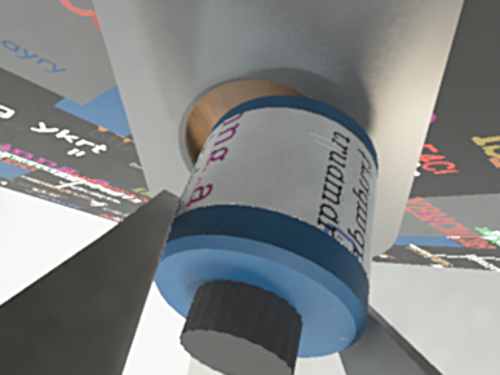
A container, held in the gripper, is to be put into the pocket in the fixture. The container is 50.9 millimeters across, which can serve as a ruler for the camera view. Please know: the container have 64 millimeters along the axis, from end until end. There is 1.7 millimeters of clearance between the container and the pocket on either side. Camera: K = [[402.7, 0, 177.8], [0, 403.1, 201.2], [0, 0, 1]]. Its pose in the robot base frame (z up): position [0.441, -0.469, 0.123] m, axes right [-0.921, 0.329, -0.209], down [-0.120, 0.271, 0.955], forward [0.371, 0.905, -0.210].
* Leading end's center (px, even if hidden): [287, 161]
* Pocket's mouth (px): [255, 154]
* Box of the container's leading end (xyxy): [215, 97, 370, 211]
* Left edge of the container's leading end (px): [215, 141]
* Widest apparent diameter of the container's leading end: 157 px
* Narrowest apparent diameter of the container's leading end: 113 px
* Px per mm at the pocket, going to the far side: 2.2
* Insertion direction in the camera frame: [0.35, -0.68, 0.65]
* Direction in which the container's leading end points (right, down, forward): [0.34, -0.73, 0.59]
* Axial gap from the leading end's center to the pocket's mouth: 10.9 mm
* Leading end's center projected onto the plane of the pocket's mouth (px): [293, 141]
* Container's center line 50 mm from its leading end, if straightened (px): [249, 294]

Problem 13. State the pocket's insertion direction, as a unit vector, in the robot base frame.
[0.00, 0.52, -0.86]

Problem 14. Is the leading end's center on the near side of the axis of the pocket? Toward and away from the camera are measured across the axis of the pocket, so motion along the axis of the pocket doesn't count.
Yes

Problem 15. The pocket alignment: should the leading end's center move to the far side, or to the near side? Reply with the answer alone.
Far side

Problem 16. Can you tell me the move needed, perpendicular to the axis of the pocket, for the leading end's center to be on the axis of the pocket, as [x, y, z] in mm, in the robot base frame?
[12.6, 5.6, 3.4]

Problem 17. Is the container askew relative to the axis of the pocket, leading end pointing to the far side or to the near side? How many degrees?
Near side, 4°

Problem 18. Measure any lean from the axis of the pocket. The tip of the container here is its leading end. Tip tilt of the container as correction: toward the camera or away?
As correction, the tip should be tilted 4° away from the camera.

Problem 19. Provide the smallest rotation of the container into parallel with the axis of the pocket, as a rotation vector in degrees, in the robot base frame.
[4, 0, 0]
